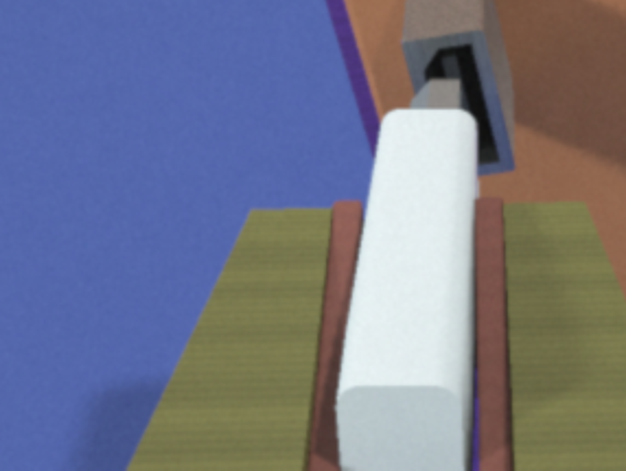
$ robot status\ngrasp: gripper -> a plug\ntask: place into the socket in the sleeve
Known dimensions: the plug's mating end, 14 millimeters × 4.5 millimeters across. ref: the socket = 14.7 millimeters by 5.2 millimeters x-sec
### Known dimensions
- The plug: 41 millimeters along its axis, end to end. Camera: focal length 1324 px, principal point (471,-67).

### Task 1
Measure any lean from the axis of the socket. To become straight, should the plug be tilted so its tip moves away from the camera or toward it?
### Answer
It should be tilted so its tip moves toward the camera.

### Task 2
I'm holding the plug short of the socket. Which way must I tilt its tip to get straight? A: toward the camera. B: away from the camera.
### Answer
A

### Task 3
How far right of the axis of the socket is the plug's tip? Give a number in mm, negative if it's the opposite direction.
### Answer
-2.0

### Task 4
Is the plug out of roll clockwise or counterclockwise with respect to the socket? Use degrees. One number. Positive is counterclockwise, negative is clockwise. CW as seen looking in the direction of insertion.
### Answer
-10

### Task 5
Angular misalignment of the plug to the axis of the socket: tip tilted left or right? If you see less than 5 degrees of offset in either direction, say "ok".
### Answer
ok

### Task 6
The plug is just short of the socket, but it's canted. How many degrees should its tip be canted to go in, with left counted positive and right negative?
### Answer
+2°

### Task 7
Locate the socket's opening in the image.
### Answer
(460,108)

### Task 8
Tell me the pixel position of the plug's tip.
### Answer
(437,144)

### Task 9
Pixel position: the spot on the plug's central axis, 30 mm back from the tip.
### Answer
(415,373)

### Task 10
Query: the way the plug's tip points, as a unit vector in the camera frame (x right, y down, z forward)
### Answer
[0.03, -0.41, 0.91]

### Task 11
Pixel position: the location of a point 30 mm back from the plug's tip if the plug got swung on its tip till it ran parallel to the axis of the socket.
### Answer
(426,406)

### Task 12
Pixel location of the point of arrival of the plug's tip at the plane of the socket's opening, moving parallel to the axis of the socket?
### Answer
(439,108)

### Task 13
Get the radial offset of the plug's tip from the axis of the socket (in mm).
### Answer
2.0 mm
